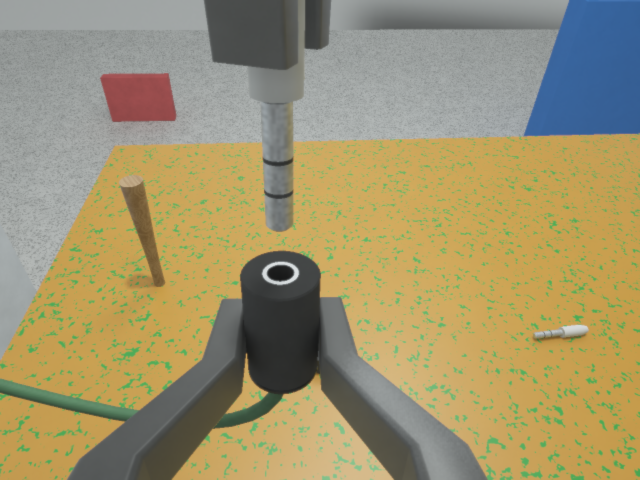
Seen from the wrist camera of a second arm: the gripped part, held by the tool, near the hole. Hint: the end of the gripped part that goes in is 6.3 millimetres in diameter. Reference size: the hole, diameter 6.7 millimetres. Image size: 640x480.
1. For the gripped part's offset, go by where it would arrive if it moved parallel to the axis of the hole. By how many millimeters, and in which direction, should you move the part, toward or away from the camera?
3 mm toward the camera
